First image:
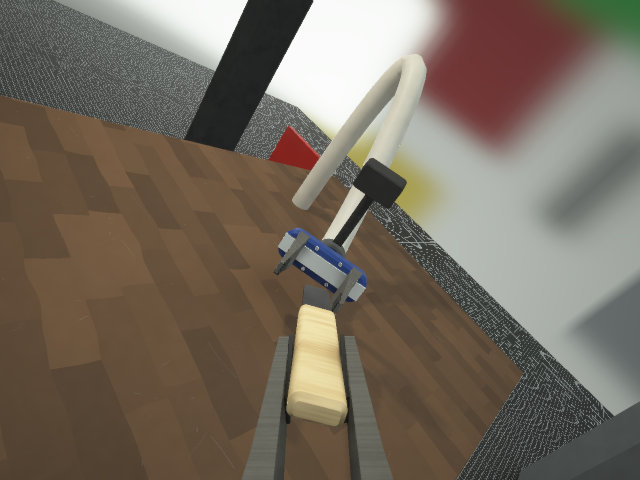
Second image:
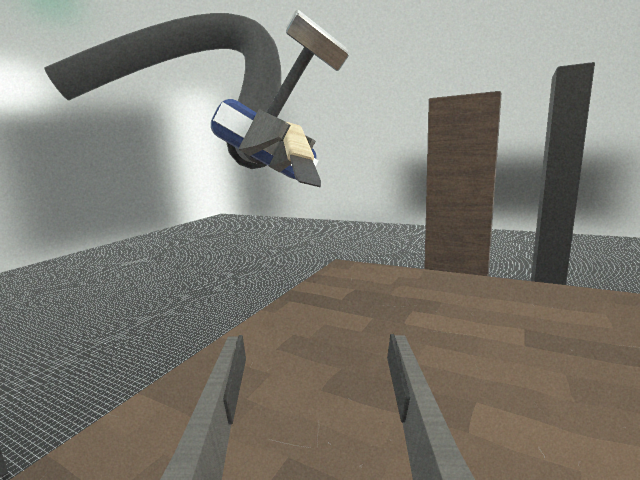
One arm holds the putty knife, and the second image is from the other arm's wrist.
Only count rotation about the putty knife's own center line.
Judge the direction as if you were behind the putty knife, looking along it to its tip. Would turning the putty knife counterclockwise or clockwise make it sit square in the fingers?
Counterclockwise
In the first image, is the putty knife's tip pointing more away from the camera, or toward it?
Away
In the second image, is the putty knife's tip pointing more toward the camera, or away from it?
Toward
